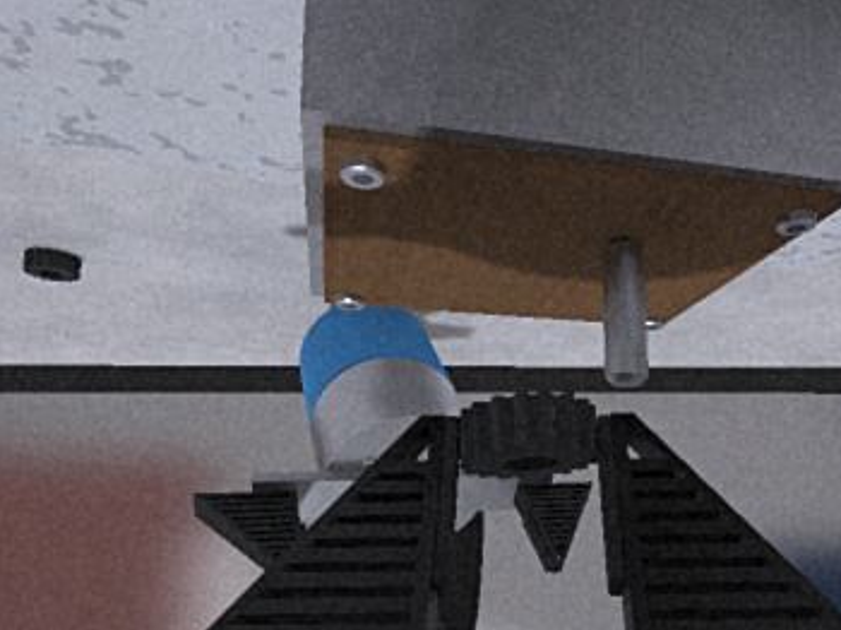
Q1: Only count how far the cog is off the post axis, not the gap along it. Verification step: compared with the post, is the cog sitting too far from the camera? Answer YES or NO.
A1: NO
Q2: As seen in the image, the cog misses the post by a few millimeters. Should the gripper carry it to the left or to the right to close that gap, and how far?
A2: To the right, 17 mm
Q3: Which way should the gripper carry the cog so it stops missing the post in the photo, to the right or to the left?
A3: It should carry it to the right.
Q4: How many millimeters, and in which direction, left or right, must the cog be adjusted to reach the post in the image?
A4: 17 mm, right
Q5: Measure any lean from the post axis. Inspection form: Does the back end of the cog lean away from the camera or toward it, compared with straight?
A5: The back end leans 7.3° toward the camera.
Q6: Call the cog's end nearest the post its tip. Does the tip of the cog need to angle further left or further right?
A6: Further right
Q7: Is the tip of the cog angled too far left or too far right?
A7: Too far left
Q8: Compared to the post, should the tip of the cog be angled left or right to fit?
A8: Right.
